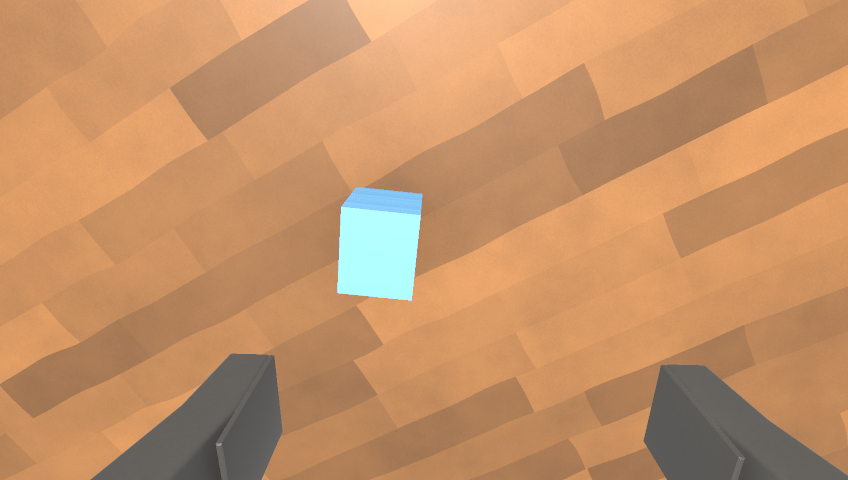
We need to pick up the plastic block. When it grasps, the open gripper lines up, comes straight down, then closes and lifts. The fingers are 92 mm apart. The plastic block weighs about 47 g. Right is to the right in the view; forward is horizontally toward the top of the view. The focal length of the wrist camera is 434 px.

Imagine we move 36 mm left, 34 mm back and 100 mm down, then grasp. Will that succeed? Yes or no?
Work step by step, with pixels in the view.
Open fingertips: (281, 316) and (467, 321)
Their height above the table: 24 mm
Way in: clear.
Between the pads: nothing. They close 7 mm to the side of it.
Answer: No

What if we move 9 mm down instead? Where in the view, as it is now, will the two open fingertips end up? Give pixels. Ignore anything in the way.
(289, 372) and (636, 380)

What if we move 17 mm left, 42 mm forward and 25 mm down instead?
(229, 203) and (568, 210)

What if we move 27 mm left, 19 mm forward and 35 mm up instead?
(24, 435) and (603, 450)

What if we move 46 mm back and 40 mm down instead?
(328, 425) and (577, 432)

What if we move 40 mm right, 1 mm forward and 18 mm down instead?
(438, 348) and (762, 356)
